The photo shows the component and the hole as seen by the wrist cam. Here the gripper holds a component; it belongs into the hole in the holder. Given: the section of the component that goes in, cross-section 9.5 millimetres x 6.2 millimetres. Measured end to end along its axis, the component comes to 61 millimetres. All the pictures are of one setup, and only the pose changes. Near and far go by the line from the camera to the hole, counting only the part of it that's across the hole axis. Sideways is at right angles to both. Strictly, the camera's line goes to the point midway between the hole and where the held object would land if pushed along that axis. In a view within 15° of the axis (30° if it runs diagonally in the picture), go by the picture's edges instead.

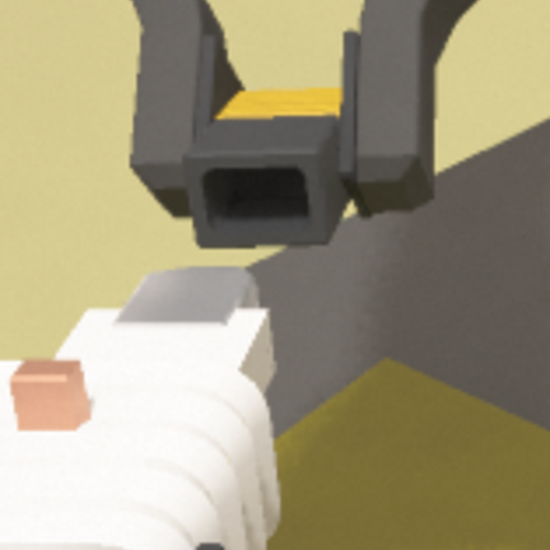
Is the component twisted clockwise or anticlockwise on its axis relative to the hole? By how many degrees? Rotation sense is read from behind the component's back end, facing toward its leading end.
Clockwise, 2 degrees
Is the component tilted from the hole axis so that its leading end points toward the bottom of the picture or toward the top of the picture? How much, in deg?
Up, 2 degrees
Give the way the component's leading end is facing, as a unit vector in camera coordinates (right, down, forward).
[0.01, -0.43, 0.90]

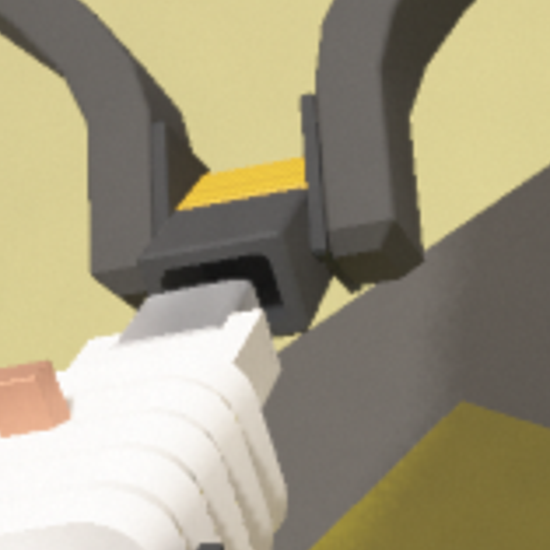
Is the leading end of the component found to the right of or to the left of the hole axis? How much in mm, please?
0 mm
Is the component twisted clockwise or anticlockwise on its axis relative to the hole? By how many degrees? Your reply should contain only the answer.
0 degrees
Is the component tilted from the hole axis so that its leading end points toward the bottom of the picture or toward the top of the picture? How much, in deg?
0 degrees
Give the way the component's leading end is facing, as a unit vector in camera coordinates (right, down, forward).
[0.01, -0.40, 0.91]

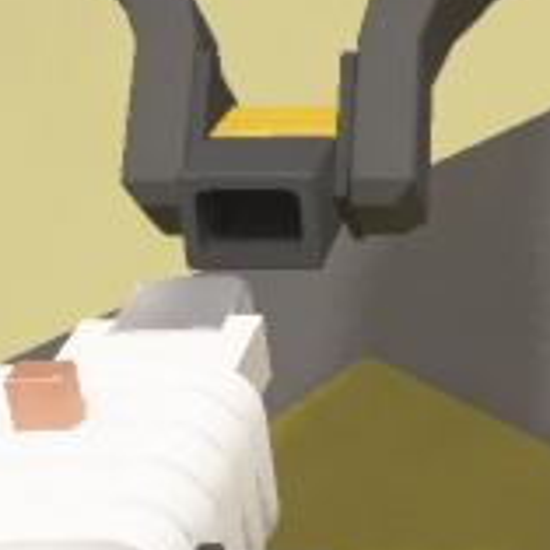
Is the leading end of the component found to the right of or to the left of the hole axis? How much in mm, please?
Left, 1 mm
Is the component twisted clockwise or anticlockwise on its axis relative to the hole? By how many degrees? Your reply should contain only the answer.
Anticlockwise, 1 degree
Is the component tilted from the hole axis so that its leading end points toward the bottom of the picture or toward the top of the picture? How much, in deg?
Up, 1 degree
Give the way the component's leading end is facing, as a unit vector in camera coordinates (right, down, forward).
[0.00, -0.42, 0.91]

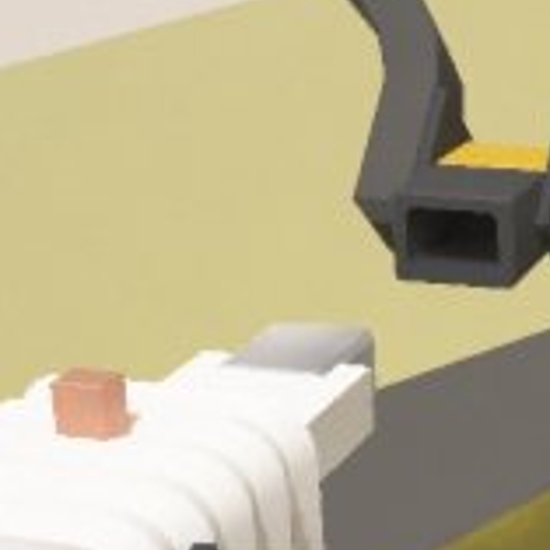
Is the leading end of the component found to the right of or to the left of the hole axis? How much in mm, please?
0 mm
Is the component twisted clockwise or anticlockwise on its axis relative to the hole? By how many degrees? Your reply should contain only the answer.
0 degrees
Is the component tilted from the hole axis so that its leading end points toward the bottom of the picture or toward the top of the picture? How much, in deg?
0 degrees
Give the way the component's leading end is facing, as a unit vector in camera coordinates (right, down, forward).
[0.25, -0.32, 0.91]

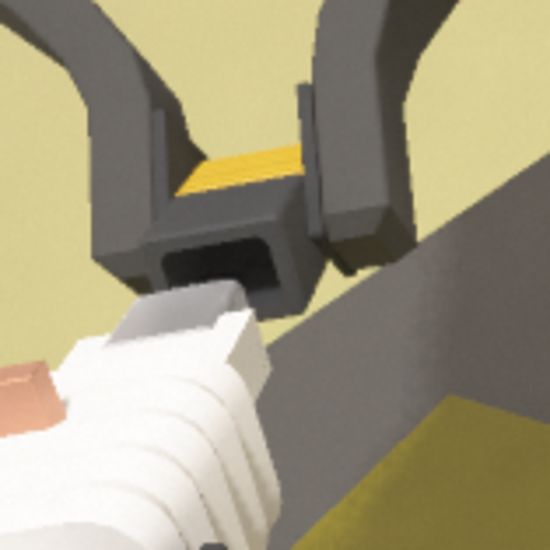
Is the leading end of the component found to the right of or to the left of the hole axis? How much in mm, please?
0 mm
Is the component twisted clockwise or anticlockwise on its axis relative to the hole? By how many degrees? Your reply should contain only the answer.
0 degrees
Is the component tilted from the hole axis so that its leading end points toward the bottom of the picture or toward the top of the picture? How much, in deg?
0 degrees
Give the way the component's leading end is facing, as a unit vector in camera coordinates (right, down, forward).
[0.00, -0.40, 0.92]

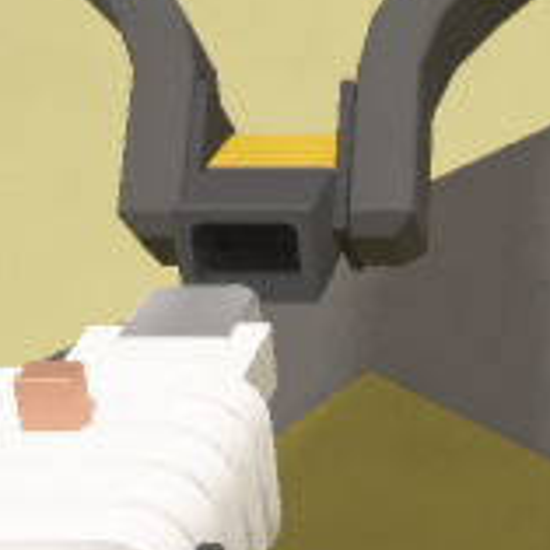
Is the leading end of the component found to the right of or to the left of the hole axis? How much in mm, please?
0 mm
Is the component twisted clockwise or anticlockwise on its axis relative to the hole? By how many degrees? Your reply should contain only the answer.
0 degrees
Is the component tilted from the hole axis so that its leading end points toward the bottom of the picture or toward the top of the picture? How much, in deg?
0 degrees
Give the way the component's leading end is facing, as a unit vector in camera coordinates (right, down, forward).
[0.01, -0.40, 0.92]

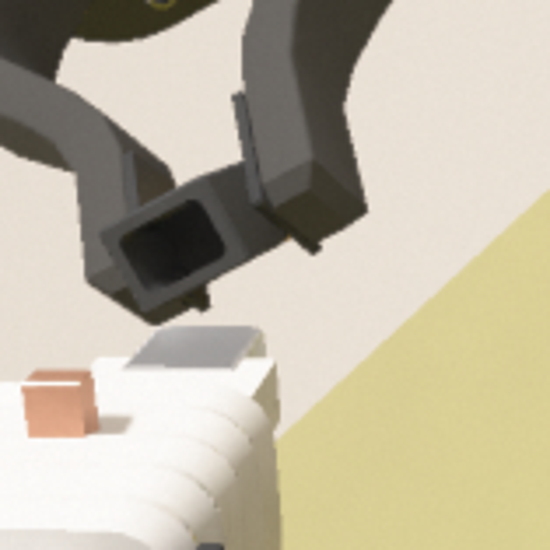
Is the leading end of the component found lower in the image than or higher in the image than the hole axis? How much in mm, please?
Lower, 10 mm
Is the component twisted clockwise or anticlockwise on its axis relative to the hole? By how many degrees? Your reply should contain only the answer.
Clockwise, 28 degrees
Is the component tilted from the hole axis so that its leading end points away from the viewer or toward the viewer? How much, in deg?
Away, 2 degrees
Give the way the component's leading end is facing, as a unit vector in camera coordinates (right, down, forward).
[0.01, -0.32, 0.95]

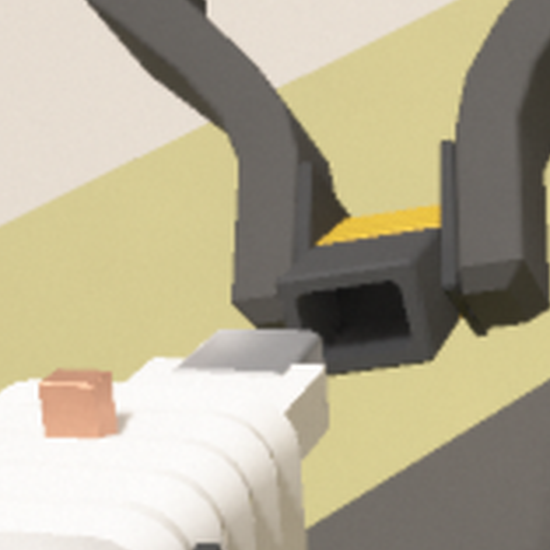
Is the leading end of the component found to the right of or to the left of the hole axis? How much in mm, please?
Left, 5 mm
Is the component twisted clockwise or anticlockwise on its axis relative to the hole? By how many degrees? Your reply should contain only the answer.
Clockwise, 10 degrees
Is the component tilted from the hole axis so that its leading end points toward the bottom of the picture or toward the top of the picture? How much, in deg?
Up, 1 degree
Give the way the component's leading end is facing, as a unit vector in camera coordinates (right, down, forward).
[0.13, -0.32, 0.94]
